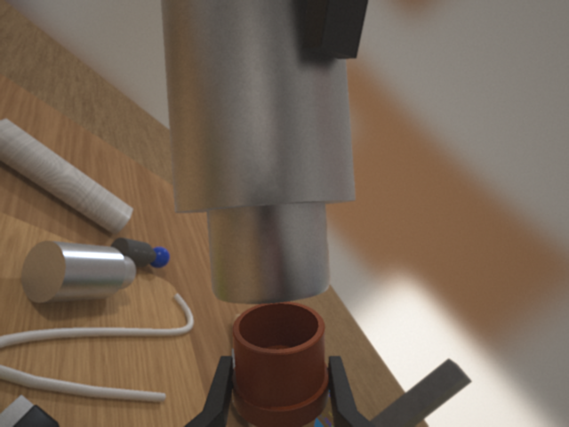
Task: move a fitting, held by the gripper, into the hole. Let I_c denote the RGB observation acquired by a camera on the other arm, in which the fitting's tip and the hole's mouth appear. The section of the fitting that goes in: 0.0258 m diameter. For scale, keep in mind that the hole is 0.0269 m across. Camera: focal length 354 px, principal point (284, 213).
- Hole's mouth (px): (278, 323)
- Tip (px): (272, 289)
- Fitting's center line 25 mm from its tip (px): (264, 175)
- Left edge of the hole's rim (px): (238, 325)
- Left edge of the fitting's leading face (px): (216, 293)
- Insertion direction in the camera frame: [0.03, 0.96, 0.27]
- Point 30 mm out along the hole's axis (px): (275, 240)
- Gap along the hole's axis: 31.2 mm
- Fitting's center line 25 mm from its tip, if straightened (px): (267, 176)
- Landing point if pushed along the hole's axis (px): (276, 405)
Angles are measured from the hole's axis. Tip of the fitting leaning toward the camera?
Yes
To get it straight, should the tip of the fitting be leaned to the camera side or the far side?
Lean it 16.0° to the far side.
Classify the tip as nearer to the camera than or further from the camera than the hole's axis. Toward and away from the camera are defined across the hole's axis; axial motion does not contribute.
Nearer
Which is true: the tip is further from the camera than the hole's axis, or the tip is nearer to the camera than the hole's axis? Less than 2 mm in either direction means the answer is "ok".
Nearer
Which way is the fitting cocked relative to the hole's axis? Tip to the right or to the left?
Right
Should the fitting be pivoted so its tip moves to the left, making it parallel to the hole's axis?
Yes
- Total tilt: 16.1°
